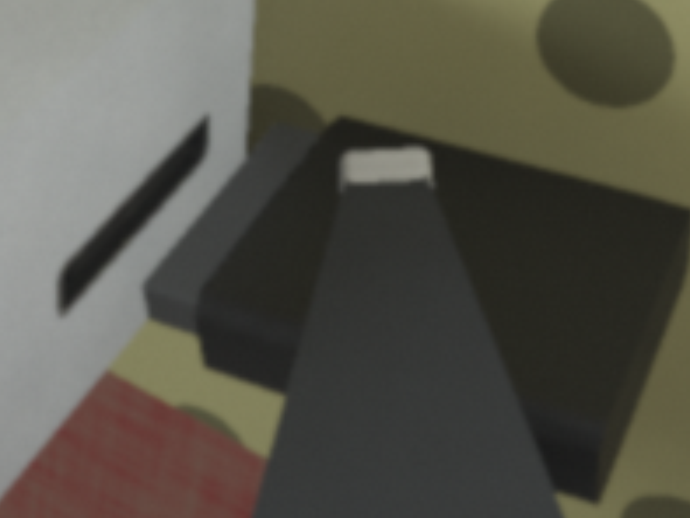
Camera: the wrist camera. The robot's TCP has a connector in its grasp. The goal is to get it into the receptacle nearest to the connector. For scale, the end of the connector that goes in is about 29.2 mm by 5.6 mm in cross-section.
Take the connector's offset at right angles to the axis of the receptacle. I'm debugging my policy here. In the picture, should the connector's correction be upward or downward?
Downward

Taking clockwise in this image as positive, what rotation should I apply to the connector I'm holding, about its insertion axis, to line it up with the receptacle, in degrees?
+3°

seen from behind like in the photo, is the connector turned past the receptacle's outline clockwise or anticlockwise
anticlockwise

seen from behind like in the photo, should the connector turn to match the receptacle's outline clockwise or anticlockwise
clockwise

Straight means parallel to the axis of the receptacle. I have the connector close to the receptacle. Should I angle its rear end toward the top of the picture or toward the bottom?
Bottom

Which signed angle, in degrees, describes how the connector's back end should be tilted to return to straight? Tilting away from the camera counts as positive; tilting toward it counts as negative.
+7°

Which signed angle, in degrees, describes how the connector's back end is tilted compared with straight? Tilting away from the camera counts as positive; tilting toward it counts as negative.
-7°

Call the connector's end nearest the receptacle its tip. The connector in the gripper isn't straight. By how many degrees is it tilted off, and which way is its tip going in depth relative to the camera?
7°, tip away from the camera
